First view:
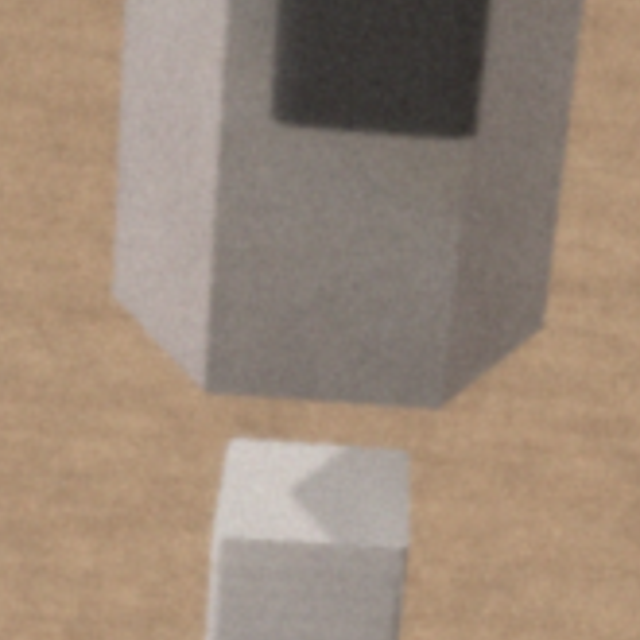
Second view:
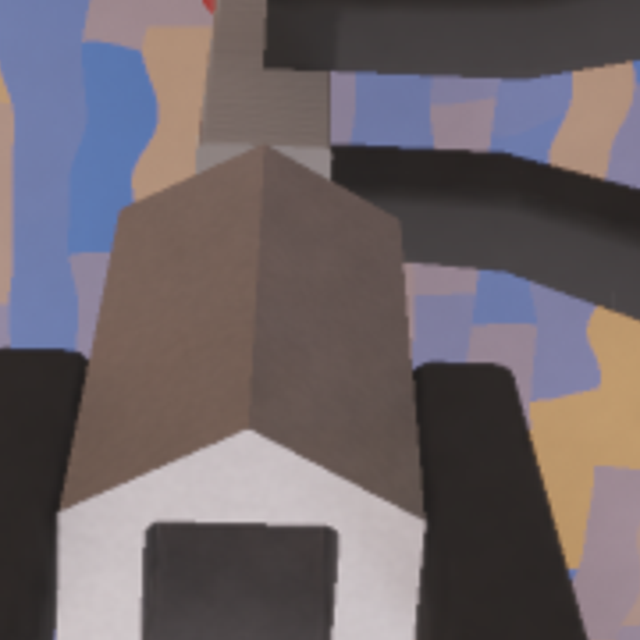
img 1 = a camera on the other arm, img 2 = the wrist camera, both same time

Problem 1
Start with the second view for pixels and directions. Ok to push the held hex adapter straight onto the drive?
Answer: Yes. It's lined up and straight, so guide it straight on.
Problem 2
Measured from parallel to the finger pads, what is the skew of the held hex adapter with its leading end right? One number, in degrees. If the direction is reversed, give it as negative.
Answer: 0
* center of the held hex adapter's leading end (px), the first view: (330, 315)
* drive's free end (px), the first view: (315, 491)
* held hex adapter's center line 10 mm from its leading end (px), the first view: (341, 172)
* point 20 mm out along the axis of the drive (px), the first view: (338, 217)
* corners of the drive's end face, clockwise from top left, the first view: (228, 437), (409, 450), (409, 549), (211, 536)
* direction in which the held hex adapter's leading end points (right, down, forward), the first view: [-0.10, 0.94, 0.33]
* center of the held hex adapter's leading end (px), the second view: (256, 282)
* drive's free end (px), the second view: (261, 204)
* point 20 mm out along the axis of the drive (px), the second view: (254, 329)
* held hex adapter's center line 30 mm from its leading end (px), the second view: (243, 517)
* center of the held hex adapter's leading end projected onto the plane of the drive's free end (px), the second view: (261, 204)
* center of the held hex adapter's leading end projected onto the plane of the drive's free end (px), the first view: (315, 491)
